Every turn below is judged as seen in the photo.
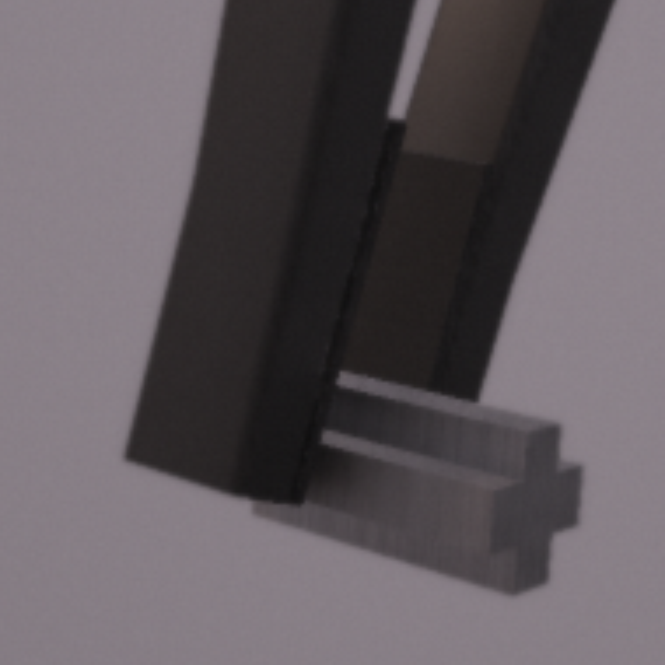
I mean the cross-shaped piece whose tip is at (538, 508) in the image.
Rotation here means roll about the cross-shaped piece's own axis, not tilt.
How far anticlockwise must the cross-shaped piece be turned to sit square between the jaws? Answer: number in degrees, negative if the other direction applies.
-15
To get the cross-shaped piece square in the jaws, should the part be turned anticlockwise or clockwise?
Clockwise
